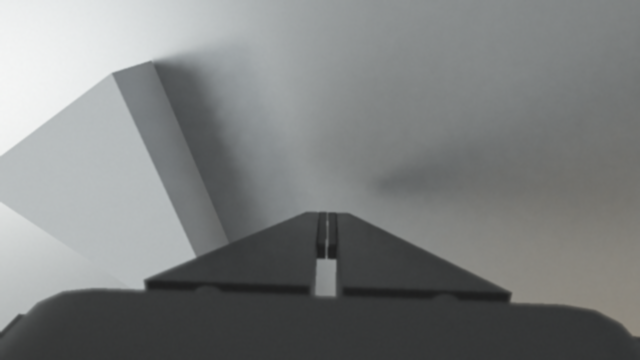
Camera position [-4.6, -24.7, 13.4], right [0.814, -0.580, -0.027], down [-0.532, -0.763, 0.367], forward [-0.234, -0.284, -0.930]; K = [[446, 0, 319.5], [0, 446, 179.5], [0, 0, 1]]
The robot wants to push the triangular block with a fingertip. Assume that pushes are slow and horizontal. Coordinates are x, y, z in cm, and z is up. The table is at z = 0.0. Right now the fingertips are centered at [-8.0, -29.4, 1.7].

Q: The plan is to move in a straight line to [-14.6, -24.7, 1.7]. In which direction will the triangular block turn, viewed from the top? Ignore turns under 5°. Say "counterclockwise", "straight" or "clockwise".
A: clockwise

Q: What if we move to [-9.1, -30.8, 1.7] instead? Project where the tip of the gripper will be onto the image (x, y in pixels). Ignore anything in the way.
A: [324, 270]
